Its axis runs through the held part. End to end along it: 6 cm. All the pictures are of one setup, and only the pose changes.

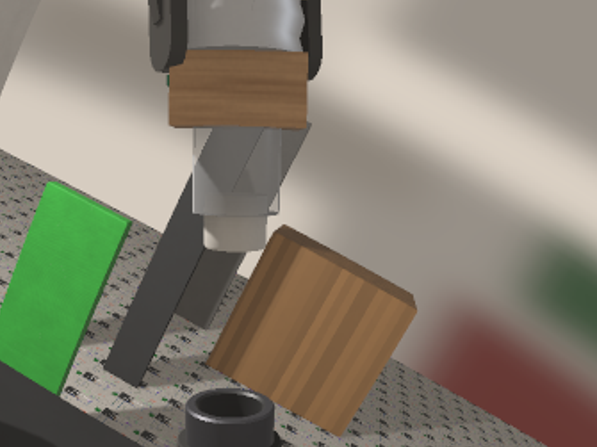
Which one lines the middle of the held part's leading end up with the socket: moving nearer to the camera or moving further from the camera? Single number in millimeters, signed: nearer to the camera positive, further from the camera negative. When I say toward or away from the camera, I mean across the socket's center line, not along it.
-0.5
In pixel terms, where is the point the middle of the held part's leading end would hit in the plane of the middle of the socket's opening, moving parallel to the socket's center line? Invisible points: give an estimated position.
(231, 404)
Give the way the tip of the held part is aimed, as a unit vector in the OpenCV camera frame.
[-0.02, 0.96, 0.27]
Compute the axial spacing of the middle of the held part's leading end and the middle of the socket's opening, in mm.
28.2

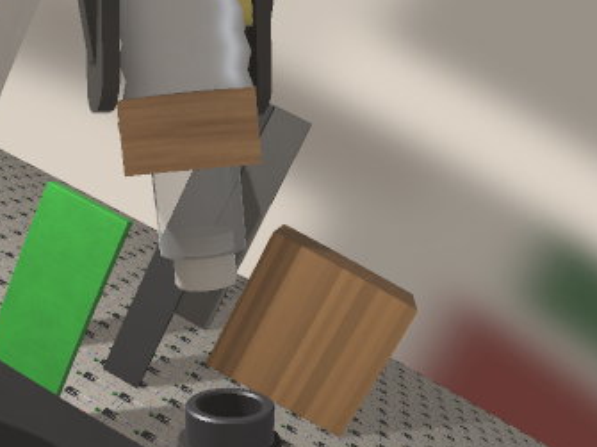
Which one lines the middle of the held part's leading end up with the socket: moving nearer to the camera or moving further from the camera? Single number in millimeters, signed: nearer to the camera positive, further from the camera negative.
+0.2
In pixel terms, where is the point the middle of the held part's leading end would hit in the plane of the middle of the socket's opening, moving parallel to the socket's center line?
(205, 402)
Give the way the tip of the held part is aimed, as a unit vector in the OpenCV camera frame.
[0.09, 0.94, 0.32]
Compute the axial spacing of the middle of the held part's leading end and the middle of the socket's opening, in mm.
21.9

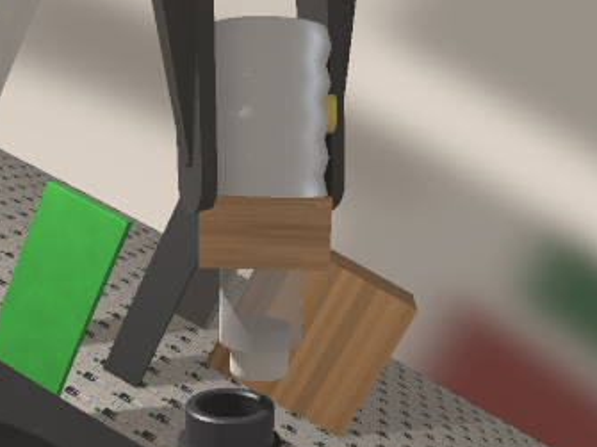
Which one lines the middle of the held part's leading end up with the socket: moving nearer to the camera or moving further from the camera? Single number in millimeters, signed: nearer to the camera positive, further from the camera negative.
+1.8
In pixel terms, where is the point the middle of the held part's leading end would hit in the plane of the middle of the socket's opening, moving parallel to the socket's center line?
(257, 400)
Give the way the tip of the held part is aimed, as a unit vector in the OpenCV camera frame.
[-0.02, 0.96, 0.27]
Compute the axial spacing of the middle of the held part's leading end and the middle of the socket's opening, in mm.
5.6
